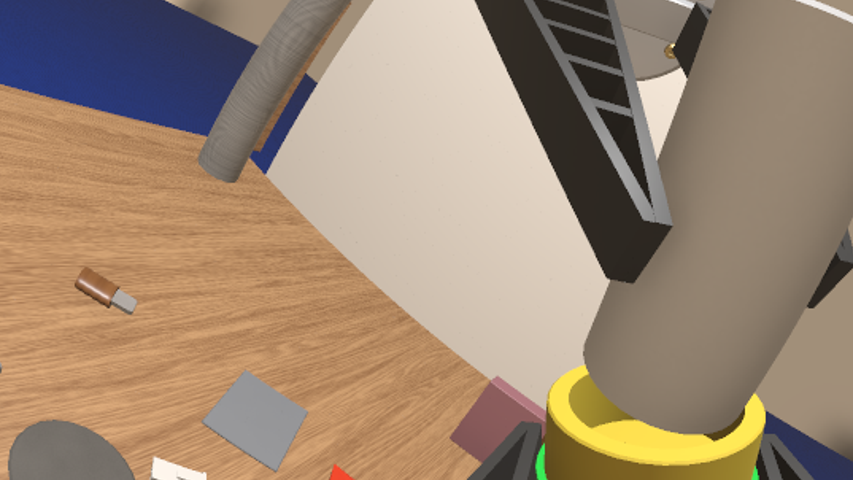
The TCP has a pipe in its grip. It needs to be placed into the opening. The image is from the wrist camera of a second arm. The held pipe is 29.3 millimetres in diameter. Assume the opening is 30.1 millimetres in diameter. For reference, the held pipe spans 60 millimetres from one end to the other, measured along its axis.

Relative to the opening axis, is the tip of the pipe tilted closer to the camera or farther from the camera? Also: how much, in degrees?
12 deg farther
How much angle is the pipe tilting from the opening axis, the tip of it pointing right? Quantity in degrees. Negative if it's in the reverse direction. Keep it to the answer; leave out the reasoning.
-17
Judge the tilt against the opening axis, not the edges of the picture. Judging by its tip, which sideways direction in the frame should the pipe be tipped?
Right
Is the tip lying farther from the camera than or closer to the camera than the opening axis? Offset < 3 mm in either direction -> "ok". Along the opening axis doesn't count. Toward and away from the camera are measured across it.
ok
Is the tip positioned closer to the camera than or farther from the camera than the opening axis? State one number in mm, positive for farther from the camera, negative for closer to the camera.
1.1
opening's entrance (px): [657, 400]
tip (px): [665, 370]
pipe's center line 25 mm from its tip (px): [728, 245]
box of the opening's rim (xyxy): [568, 363, 744, 448]
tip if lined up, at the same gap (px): [660, 373]
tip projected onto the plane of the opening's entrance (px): [662, 397]
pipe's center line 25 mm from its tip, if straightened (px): [681, 226]
